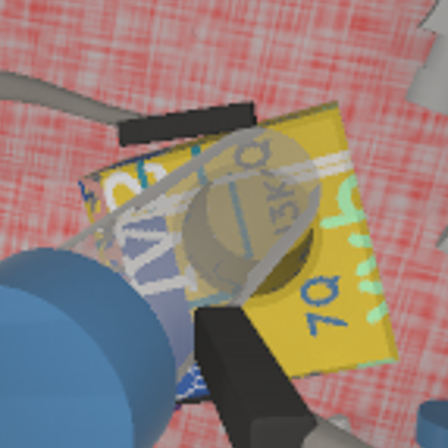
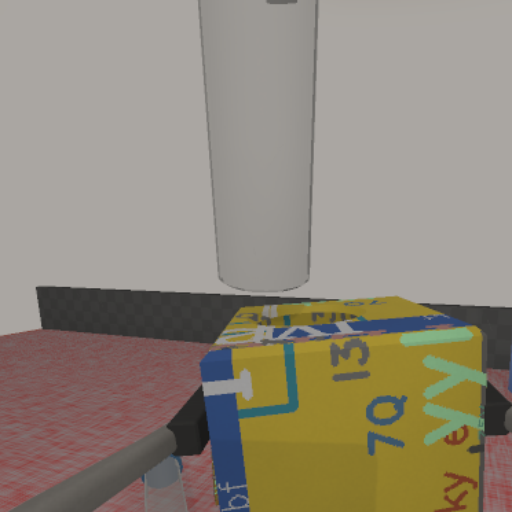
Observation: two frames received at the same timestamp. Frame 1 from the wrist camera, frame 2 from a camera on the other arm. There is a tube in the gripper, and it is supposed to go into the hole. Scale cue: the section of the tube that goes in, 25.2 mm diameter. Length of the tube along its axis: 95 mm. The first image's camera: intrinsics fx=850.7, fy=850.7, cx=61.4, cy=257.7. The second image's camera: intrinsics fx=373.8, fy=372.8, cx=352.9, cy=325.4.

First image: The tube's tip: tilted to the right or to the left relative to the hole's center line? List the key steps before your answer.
Tip at (259, 186)
50 mm back along its center line: (165, 271)
If it were straight, that would be at (233, 229)
The difference has a component of 67.9 px to the left
At about 6.49 px/mm, that's 67.9 / 6.49 = 10.5 mm
Its tail end leans asin(10.5 / 50) = 12° that way, so its tip points to the right
Final answer: right

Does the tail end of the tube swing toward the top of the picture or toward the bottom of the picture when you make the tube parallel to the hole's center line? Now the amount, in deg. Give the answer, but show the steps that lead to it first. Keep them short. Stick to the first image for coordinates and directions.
Tip at (259, 186)
50 mm back along its center line: (165, 271)
If it were straight, that would be at (233, 229)
The difference has a component of 48.0 px toward the bottom of the picture
At about 6.33 px/mm, that's 48.0 / 6.33 = 7.6 mm
Its tail end leans asin(7.6 / 50) = 9° that way, so its tip points toward the top of the picture
Final answer: up, 9 degrees

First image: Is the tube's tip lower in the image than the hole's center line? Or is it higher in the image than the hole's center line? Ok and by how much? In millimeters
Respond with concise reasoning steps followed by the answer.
Tip at (259, 186), hole at (245, 236)
Gap along the axis ≈ 10.0 mm
Pushed straight in, it lands at (263, 181)
Its miss has a component of 56.2 px toward the top of the picture
Scale that way ≈ 4.53 px/mm
Offset = 56.2 / 4.53 = 12.4 mm
Final answer: higher, 12.4 mm

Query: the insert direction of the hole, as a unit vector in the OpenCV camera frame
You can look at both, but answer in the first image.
[0.30, -0.21, 0.93]

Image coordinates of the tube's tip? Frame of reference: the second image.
(265, 278)

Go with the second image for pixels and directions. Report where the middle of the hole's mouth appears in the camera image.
(307, 314)

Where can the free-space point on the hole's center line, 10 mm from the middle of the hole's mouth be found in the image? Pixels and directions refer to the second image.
(304, 278)

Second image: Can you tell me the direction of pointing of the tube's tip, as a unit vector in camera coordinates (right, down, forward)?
[-0.08, 0.90, 0.42]

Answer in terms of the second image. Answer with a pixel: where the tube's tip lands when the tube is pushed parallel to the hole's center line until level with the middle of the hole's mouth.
(268, 313)
